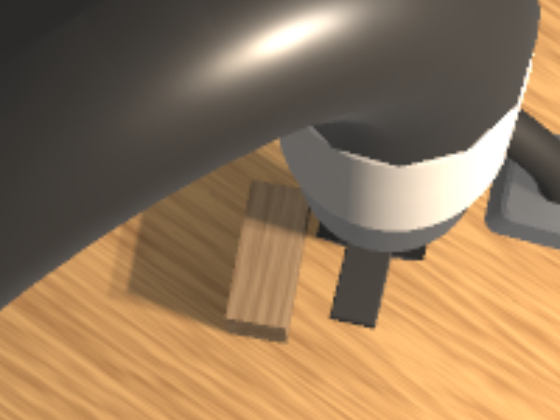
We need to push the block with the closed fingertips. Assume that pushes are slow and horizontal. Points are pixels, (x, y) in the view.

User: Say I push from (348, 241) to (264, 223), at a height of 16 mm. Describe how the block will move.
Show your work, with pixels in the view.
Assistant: In the view, it goes mostly left.
The center of mass is at (269, 262).
The push's line passes above the center of mass.
Pushing left, above the center of mass, turns it counterclockwise.
Answer: It slides, and turns counterclockwise by about 40° (seen from above).
